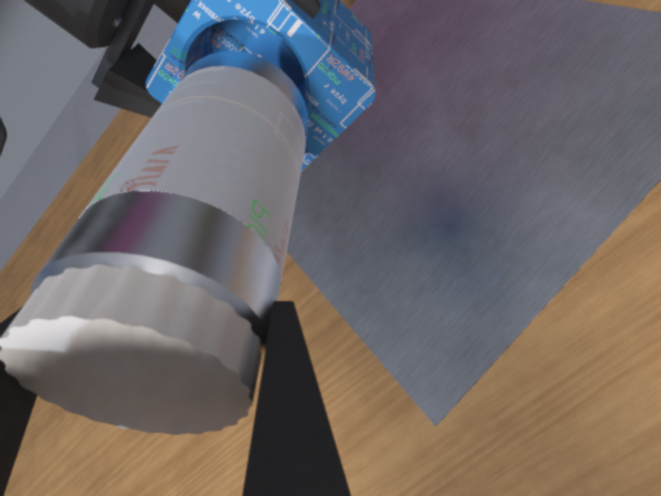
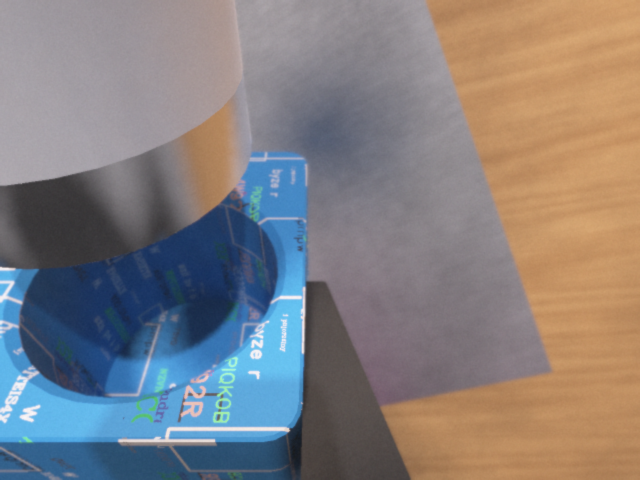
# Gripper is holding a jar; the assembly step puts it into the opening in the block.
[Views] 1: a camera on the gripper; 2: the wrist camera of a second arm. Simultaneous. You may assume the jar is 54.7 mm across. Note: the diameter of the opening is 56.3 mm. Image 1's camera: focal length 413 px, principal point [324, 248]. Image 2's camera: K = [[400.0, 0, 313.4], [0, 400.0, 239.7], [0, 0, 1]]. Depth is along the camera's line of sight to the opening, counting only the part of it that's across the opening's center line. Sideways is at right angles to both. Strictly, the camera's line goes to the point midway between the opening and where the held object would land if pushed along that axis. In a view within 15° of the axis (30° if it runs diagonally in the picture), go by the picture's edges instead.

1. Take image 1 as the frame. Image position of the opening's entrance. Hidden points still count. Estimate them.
[244, 87]
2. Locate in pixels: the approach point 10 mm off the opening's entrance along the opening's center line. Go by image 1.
[240, 97]
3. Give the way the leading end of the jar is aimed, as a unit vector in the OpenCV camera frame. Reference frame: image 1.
[0.06, -0.71, 0.70]
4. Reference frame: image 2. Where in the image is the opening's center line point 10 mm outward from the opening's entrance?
[139, 240]
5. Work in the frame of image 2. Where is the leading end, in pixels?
[105, 163]
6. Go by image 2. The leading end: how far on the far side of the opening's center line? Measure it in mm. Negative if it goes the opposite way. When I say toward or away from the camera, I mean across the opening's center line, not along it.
4.8
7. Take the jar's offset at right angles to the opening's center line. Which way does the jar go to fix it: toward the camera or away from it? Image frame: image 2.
Toward the camera, 4.8 mm.
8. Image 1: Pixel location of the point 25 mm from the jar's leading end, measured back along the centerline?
[230, 149]
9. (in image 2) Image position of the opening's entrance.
[153, 271]
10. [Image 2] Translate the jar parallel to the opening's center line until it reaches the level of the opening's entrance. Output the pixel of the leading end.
[147, 257]
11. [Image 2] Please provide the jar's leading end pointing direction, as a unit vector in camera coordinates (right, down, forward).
[0.00, 0.69, 0.72]
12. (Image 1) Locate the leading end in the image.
[243, 117]
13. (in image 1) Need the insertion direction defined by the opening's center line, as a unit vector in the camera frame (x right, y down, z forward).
[0.06, -0.71, 0.70]
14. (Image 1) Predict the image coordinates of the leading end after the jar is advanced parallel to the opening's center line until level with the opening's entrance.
[255, 89]
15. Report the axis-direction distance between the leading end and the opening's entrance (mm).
26.4
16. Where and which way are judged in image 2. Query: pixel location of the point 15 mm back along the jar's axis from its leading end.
[71, 85]
